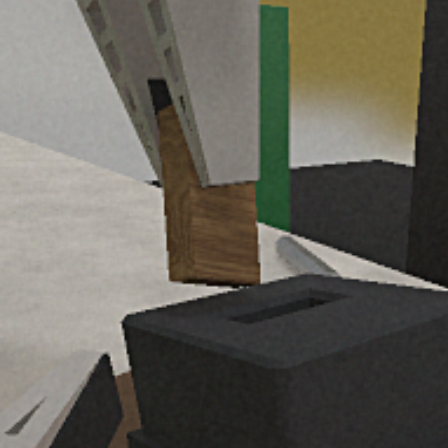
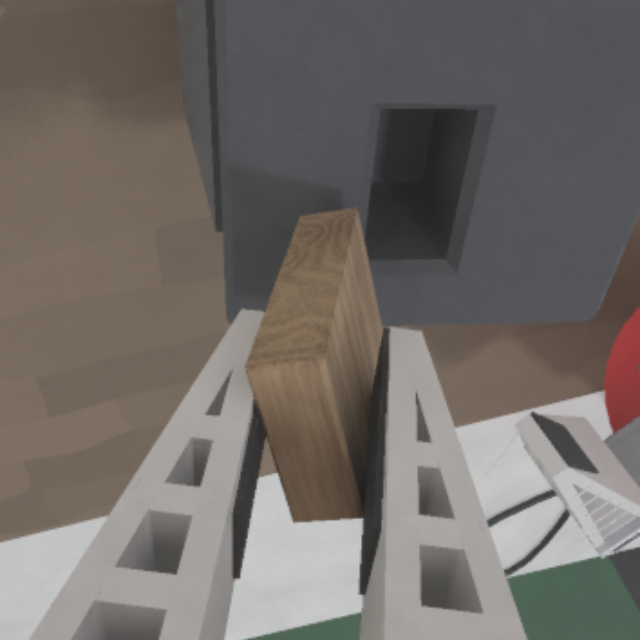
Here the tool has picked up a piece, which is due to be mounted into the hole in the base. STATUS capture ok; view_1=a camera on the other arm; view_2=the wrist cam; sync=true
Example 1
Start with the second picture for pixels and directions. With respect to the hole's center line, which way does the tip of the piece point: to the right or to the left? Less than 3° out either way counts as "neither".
right
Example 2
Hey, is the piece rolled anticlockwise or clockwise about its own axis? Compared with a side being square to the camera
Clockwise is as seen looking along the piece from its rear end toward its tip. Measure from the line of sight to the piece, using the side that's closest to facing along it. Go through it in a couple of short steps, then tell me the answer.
Across its tip, its midline runs from [320, 280] to [368, 273]
Square to the camera, that would run from [320, 271] to [368, 282]
So it's rolled about 22° anticlockwise
So: anticlockwise
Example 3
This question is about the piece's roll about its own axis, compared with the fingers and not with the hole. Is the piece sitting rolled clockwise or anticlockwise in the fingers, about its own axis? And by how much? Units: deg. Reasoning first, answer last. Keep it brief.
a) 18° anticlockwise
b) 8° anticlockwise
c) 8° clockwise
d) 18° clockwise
Across its tip, its midline runs from [320, 280] to [368, 273]
Square in the fingers, that would run from [319, 273] to [368, 280]
So it's rolled about 18° anticlockwise
So: a
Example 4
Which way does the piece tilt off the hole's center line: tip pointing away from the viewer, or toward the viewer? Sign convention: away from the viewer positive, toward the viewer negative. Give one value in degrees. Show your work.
Tip at [344, 276]
30 mm back along its center line: [321, 381]
If it were straight, that would be at [366, 419]
The difference has a component of 37.9 px toward the viewer
At about 4.61 px/mm, that's 37.9 / 4.61 = 8.2 mm
Its rear end leans asin(8.2 / 30) = 16° that way, so its tip points away from the viewer
So: 16
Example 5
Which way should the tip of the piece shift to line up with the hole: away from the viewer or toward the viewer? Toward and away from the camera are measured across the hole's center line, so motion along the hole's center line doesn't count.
toward
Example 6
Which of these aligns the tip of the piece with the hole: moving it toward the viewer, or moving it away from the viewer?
toward
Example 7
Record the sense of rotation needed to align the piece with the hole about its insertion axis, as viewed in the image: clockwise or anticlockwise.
clockwise
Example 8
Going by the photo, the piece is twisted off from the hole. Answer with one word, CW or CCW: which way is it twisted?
CCW
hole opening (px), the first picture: [282, 304]
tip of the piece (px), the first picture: [217, 283]
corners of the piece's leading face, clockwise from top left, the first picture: [172, 282], [195, 278], [258, 284], [235, 288]
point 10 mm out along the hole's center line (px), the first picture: [277, 267]
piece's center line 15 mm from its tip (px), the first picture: [213, 227]
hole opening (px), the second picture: [418, 197]
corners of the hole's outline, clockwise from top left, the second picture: [382, 115], [481, 116], [448, 266], [363, 267]
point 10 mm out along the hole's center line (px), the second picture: [429, 235]
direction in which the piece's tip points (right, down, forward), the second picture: [0.12, -0.50, 0.86]
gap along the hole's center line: 6.8 mm
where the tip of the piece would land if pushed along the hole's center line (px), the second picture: [339, 250]
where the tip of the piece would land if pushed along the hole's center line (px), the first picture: [220, 308]
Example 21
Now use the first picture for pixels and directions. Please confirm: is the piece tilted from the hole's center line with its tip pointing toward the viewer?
yes
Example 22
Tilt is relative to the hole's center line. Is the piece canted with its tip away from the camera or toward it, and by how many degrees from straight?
Tip toward the camera, 18°
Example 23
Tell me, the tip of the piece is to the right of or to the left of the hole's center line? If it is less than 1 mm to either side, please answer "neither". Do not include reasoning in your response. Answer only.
left
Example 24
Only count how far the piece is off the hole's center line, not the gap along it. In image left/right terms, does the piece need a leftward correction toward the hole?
No
